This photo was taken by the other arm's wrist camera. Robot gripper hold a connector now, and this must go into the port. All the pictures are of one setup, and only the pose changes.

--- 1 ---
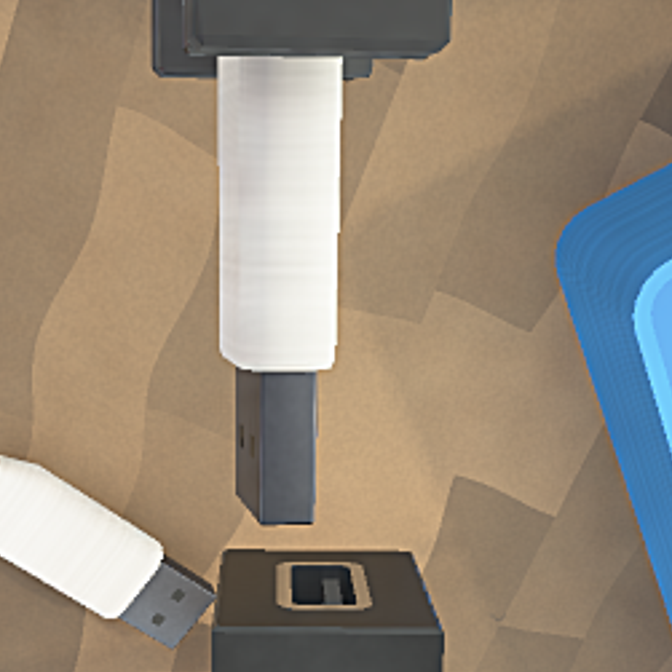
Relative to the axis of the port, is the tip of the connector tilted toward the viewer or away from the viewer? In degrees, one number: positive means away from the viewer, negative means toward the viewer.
0

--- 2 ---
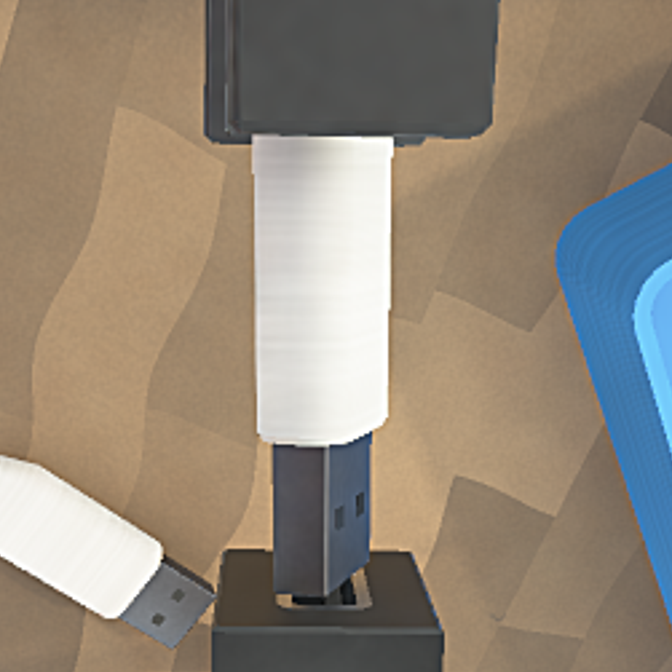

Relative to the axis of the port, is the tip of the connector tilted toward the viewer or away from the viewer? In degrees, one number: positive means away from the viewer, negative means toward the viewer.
0

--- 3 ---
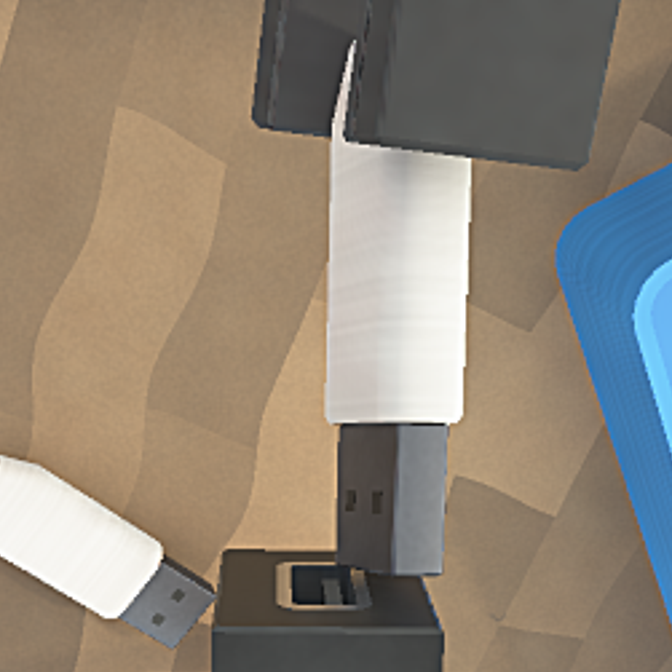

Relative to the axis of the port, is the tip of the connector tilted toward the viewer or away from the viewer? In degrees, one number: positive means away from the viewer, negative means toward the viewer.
-10

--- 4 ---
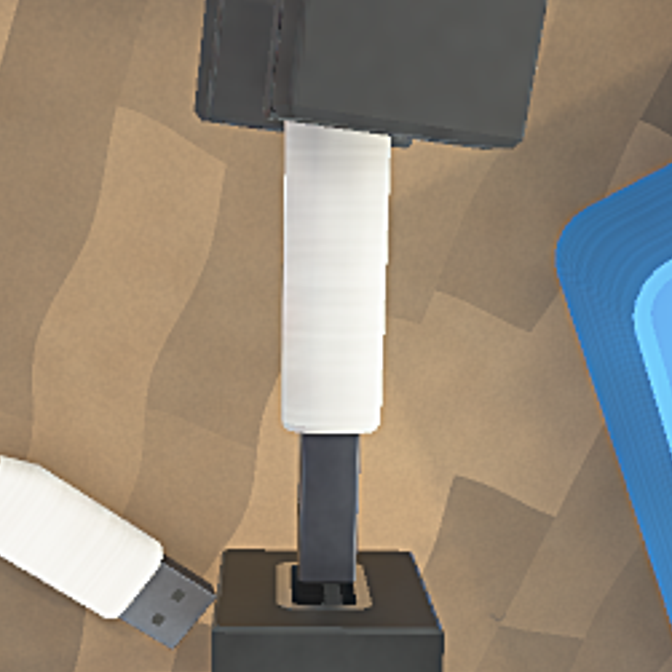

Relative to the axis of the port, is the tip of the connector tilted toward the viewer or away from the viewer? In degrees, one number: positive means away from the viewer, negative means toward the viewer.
0
